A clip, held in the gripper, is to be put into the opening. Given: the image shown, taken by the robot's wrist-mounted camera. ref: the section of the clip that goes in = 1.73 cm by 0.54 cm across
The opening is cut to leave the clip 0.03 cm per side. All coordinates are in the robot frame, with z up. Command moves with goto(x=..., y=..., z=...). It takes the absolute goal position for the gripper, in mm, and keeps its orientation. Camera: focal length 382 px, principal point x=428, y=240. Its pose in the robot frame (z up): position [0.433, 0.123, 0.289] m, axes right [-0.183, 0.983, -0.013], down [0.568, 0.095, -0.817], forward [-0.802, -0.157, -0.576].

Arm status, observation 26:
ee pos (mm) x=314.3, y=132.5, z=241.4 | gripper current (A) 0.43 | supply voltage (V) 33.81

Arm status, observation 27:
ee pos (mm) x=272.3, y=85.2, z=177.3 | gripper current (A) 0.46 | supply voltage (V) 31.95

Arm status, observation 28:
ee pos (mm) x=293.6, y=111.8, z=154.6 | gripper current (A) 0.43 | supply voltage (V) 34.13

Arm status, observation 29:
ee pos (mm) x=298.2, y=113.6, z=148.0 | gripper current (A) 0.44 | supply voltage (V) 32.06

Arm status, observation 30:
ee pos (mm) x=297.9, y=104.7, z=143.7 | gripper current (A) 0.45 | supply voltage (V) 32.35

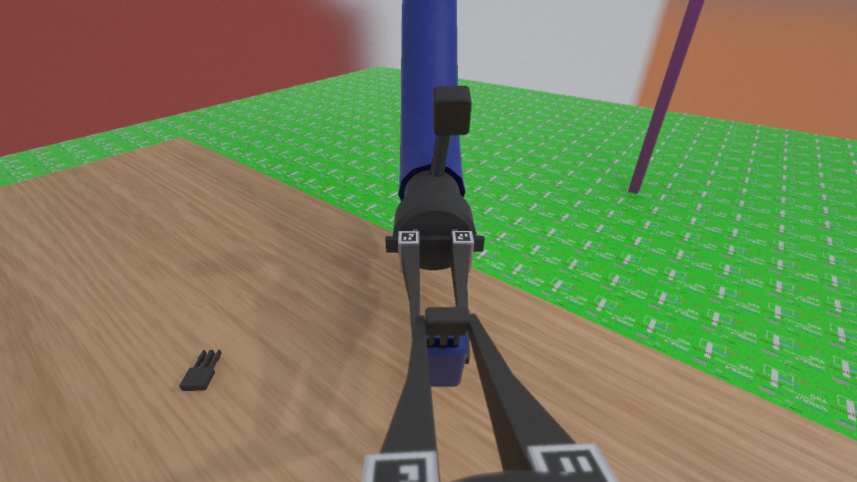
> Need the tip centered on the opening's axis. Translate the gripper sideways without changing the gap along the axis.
goto(x=298.0, y=104.6, z=143.7)
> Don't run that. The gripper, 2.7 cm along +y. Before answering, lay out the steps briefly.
Now at x=297.9, y=104.7, z=143.7
Move by x=0.0, y=27.0, z=0.0
x: 297.9 + 0.0 = 297.9
y: 104.7 + 27.0 = 131.7
z: 143.7 + 0.0 = 143.7
So: goto(x=297.9, y=131.7, z=143.7)
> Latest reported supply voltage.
32.35 V
